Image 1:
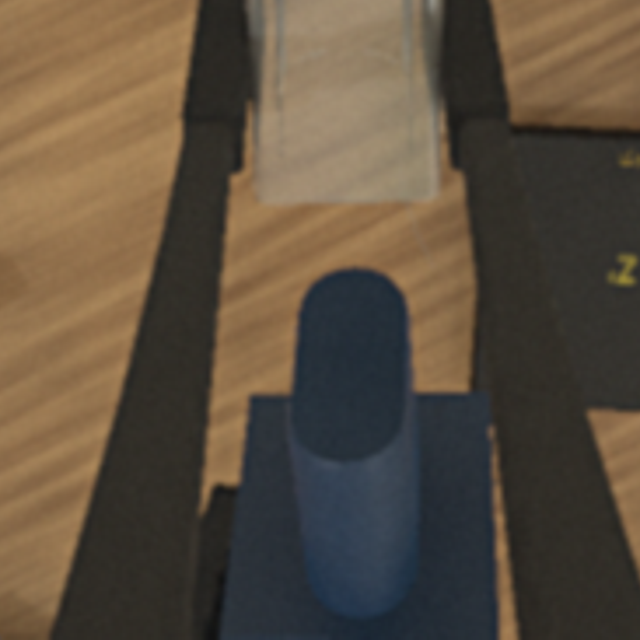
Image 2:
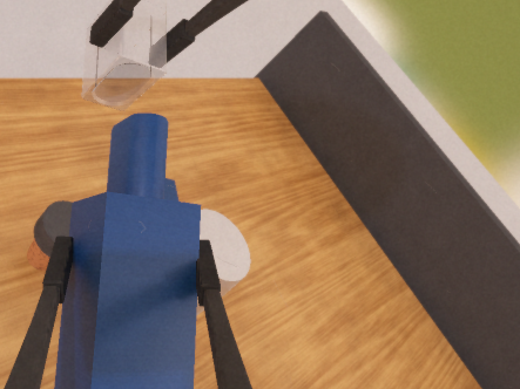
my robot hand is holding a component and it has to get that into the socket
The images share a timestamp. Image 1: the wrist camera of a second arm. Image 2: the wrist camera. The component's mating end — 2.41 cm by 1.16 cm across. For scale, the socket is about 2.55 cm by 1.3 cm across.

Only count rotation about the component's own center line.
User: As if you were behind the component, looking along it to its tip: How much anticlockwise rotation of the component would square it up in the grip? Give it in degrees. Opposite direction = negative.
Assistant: 25

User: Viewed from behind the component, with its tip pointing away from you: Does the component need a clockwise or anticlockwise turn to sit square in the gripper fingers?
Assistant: anticlockwise

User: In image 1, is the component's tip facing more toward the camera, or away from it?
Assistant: toward
